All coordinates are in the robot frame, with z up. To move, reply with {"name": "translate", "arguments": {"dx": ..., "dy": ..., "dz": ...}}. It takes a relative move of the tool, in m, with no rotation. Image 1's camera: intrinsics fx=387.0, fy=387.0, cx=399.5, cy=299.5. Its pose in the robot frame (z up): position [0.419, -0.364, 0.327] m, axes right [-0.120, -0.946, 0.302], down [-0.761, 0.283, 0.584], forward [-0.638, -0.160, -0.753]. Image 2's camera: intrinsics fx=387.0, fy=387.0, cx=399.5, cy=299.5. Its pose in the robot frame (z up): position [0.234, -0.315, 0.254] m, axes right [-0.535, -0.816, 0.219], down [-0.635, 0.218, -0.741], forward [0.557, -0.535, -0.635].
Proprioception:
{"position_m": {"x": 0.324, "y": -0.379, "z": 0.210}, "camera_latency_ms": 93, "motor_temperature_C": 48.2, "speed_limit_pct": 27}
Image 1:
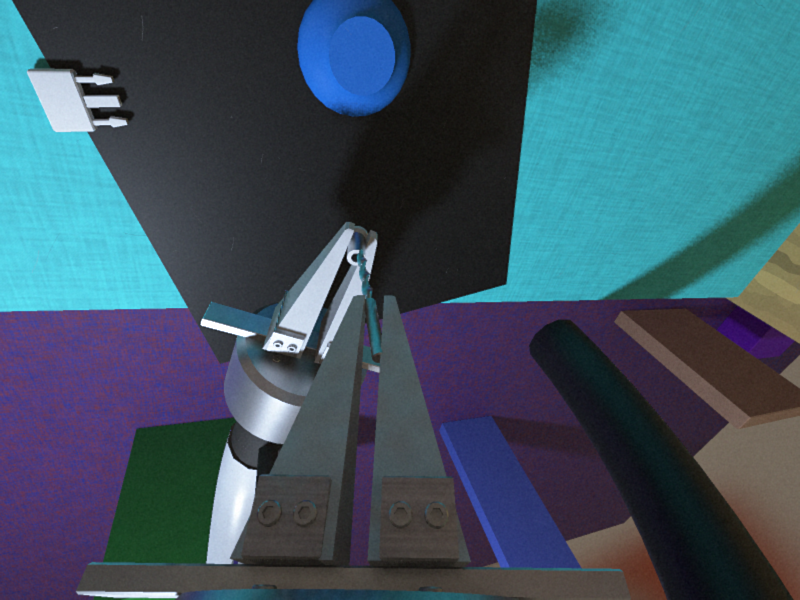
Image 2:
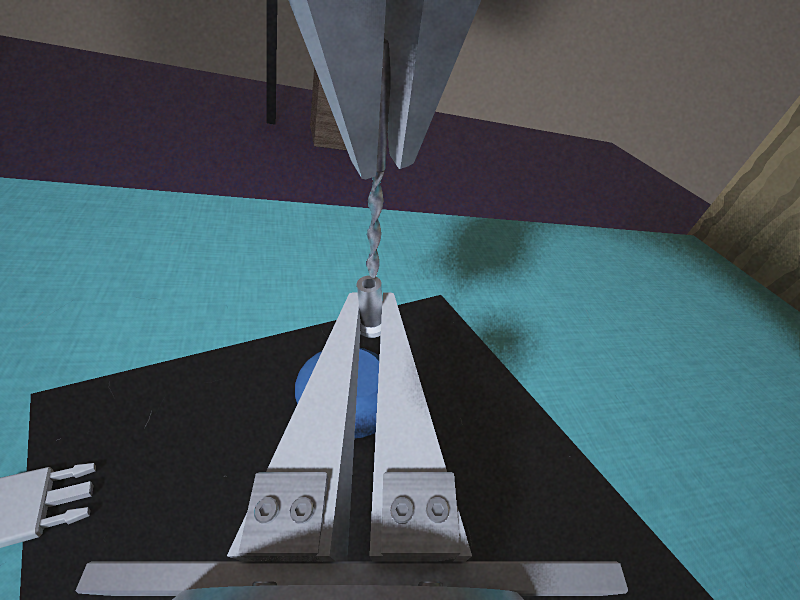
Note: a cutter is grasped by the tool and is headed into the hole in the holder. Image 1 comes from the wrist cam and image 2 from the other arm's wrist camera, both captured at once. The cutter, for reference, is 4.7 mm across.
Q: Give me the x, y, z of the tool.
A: {"x": 0.324, "y": -0.379, "z": 0.210}
